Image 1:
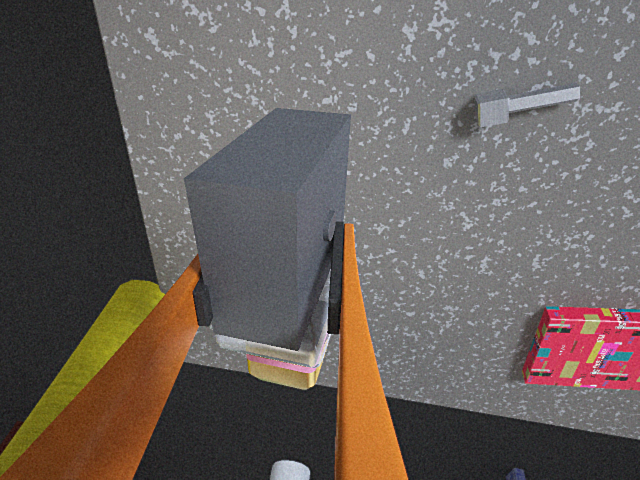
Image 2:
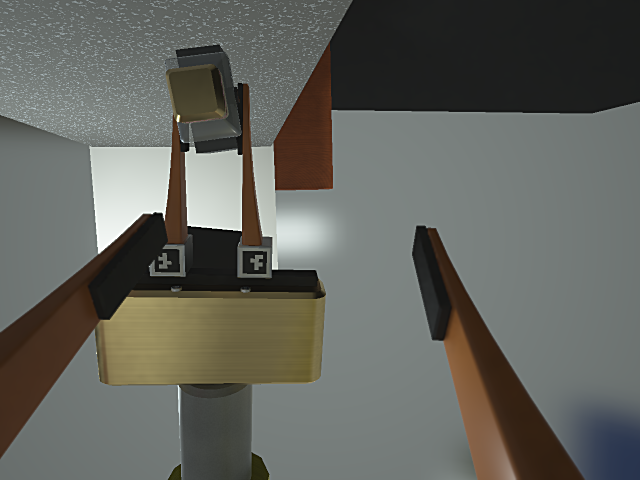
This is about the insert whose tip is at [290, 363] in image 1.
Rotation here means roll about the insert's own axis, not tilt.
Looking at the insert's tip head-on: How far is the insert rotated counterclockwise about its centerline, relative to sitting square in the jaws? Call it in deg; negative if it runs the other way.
11
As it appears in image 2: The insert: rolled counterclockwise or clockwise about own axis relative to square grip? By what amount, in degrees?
11 degrees counterclockwise
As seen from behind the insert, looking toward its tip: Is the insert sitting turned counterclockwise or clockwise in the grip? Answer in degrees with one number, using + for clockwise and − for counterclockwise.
11
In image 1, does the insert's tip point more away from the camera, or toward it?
away
